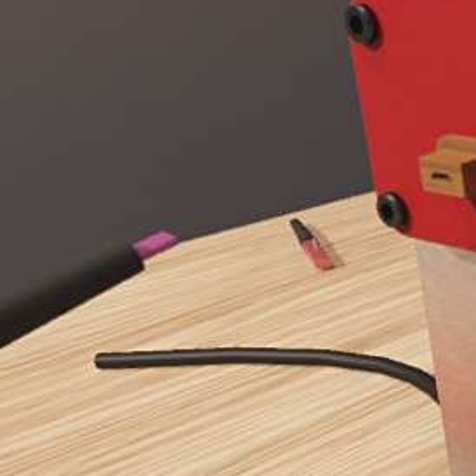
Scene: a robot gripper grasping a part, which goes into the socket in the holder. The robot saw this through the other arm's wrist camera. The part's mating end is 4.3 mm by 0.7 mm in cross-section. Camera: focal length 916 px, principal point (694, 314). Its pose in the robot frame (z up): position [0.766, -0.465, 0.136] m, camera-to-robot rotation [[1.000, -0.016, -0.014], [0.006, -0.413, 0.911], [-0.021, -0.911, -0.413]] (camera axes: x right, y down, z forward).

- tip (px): (170, 236)
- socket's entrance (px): (441, 177)
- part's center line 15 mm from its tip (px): (42, 298)
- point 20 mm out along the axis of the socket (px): (338, 211)
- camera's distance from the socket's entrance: 15.3 cm
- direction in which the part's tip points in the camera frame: [0.57, -0.51, 0.65]
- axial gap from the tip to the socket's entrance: 43.6 mm
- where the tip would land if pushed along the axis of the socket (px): (436, 154)

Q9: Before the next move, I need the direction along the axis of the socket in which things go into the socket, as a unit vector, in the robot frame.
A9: [0.51, 0.86, 0.00]

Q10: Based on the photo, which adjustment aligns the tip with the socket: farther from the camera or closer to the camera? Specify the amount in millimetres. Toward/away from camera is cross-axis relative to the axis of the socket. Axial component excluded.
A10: farther, 0.9 mm

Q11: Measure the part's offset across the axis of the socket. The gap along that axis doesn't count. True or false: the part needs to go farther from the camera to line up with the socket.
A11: True

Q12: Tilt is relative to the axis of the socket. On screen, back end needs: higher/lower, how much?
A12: Higher, 9°

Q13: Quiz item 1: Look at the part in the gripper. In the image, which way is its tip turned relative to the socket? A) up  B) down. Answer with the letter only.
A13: A

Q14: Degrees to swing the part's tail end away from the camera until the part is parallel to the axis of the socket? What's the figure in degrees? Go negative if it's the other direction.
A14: -8

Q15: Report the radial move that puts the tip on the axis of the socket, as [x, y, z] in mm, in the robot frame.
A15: [0.3, -0.2, -3.6]

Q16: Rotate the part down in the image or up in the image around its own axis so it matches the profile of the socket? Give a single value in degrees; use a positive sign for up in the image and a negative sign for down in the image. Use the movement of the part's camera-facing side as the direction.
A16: 4

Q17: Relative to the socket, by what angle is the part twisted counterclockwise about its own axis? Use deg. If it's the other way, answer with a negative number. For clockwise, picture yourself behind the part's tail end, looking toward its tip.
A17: -4
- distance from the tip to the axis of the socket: 3.6 mm
